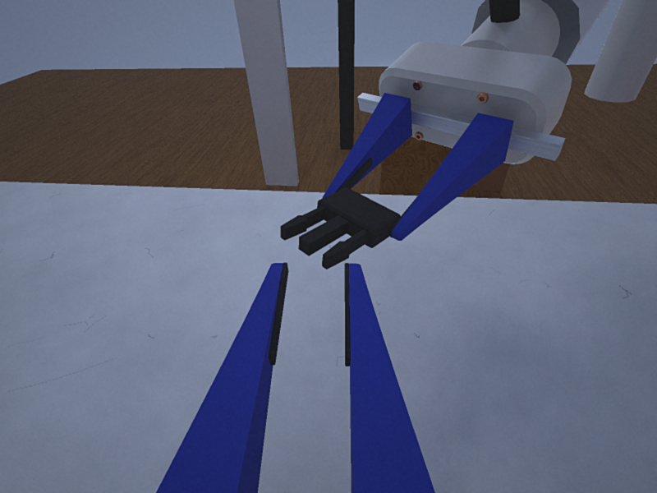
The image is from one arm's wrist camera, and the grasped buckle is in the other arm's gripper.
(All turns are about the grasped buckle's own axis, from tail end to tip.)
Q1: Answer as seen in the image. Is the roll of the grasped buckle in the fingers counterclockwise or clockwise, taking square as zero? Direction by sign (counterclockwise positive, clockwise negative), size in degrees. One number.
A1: -4.0
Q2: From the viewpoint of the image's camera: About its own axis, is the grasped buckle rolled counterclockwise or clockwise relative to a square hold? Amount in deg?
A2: 4.0° clockwise
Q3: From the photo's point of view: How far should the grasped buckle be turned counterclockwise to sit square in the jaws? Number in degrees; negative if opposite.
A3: 4.0
